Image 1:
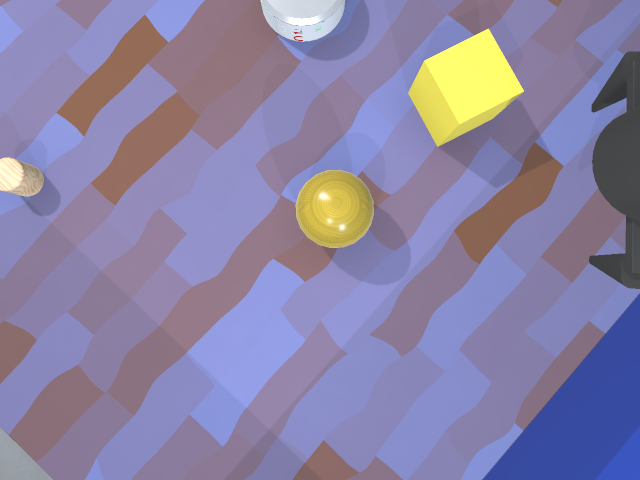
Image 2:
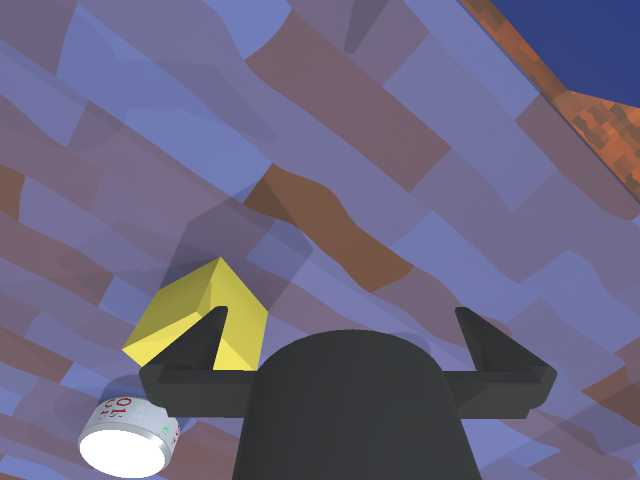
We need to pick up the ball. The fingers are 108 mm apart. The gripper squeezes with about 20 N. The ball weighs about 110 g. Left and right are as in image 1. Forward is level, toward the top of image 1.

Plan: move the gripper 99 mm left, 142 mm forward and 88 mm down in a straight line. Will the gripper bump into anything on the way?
Yes
